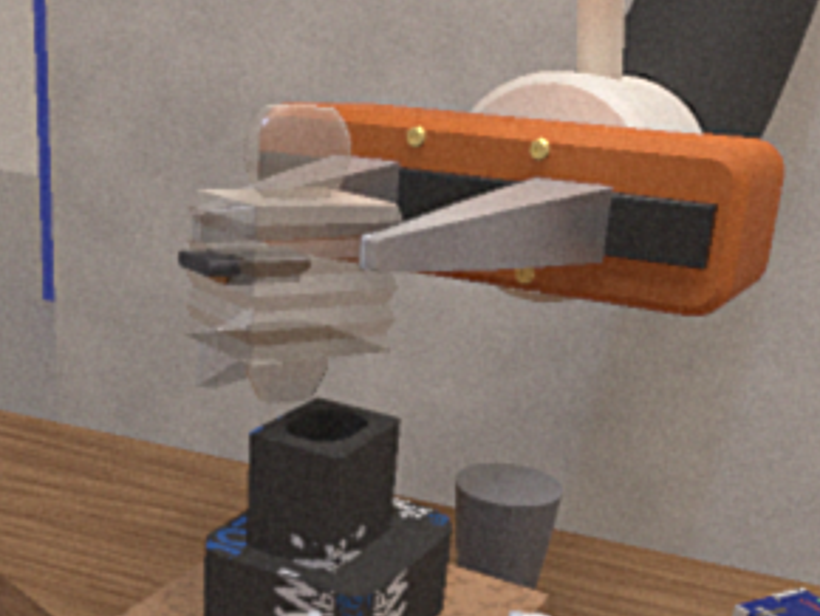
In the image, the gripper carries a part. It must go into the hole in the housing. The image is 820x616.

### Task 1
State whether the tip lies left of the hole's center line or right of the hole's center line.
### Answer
left
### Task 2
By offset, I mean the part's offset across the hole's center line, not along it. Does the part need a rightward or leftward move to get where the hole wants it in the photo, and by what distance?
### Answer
Rightward, 9 mm
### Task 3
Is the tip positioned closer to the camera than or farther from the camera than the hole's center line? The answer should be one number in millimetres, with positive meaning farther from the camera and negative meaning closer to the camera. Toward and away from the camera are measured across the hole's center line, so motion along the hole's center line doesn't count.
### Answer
5
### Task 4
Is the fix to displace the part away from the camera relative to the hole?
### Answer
No
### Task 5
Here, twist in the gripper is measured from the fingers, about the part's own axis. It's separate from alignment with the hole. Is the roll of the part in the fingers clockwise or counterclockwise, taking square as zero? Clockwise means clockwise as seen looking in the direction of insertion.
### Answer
clockwise
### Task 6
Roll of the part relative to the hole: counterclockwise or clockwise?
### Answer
clockwise
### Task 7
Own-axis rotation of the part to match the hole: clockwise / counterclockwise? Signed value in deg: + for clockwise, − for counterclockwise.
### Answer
-26
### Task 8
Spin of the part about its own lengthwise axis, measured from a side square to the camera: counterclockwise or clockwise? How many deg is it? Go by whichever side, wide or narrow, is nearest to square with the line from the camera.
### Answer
33 deg counterclockwise
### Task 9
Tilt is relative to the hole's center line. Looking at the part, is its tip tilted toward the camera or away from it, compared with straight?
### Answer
toward
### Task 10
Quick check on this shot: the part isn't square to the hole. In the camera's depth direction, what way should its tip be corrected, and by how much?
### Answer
Away from the camera, 3°
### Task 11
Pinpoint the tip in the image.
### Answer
(284, 396)
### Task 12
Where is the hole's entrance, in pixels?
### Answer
(327, 424)
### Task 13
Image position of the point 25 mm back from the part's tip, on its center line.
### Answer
(291, 275)
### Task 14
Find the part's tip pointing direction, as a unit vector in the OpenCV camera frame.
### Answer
[-0.07, 0.94, 0.32]
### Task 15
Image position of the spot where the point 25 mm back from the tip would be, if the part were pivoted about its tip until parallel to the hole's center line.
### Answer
(290, 277)
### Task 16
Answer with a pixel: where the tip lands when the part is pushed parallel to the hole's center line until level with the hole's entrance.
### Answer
(284, 414)
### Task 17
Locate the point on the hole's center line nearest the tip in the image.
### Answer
(328, 406)
